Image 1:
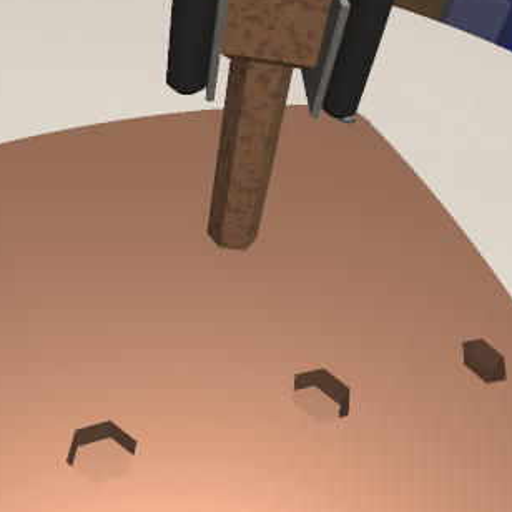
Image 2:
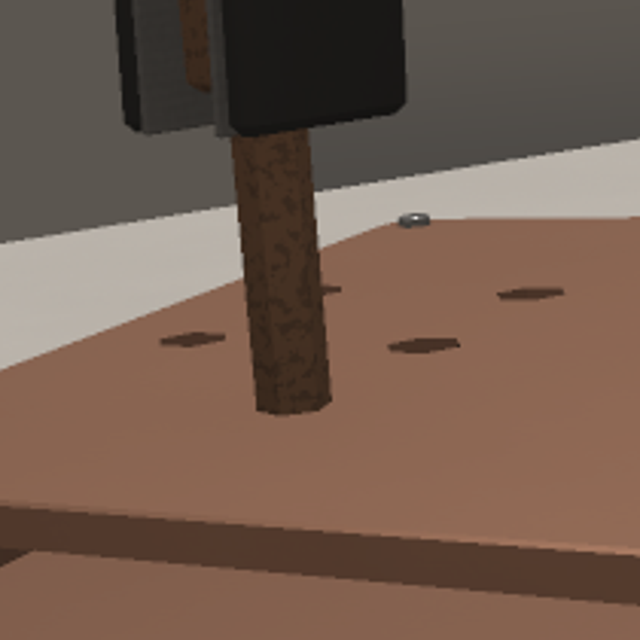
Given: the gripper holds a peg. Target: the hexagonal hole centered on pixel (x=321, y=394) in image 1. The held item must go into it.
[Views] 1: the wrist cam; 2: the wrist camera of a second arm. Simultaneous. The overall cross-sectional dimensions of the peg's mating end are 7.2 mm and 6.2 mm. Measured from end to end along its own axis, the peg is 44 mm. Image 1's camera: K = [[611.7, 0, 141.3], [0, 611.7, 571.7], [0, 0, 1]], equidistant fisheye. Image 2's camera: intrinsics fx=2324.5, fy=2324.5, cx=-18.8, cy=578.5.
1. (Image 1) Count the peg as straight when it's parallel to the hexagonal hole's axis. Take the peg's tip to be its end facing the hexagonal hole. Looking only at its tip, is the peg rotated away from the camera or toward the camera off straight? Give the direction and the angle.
Toward the camera, 2°

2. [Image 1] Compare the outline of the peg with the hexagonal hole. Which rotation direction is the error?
Clockwise

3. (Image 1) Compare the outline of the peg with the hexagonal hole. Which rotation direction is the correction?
Counterclockwise

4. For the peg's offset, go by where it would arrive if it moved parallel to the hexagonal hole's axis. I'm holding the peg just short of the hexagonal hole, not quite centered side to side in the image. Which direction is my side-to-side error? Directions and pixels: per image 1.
Leftward.

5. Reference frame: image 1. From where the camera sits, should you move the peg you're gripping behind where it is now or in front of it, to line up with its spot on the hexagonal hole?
In front
